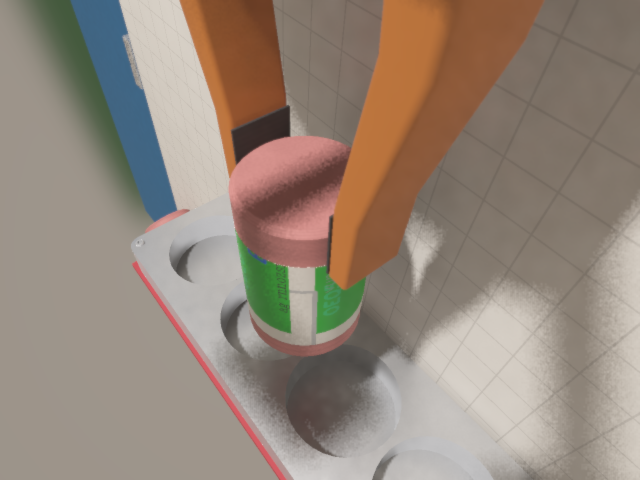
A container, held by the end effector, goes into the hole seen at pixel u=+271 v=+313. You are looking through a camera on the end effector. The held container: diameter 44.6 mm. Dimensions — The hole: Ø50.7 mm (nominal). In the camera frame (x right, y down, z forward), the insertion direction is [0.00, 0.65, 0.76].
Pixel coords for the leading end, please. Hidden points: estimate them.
(304, 308)
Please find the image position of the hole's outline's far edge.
(270, 272)
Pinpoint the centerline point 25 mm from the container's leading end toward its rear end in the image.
(304, 271)
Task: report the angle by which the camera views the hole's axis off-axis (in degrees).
32°
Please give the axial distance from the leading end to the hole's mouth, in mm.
36.9 mm
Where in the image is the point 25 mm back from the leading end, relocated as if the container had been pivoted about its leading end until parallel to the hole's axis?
(304, 271)
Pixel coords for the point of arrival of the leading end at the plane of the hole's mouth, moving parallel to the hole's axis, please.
(305, 351)
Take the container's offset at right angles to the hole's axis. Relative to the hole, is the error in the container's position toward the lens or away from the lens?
Toward the lens
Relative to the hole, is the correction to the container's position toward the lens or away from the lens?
Away from the lens
